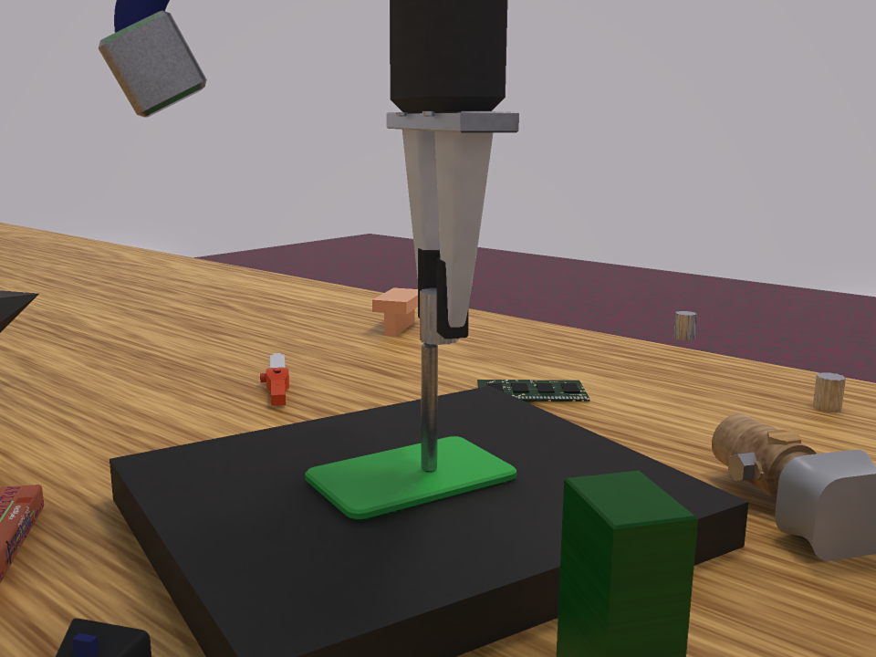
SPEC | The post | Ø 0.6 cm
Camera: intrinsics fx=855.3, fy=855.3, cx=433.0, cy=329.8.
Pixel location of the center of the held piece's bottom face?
(439, 339)

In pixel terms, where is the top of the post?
(429, 343)

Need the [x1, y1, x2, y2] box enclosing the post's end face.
[423, 341, 435, 344]

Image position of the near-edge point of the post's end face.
(429, 344)

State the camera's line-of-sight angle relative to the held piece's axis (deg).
75

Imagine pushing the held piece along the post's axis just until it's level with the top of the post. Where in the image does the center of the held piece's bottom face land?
(439, 342)

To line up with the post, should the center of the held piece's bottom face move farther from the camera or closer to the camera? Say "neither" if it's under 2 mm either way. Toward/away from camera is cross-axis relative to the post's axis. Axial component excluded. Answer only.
neither
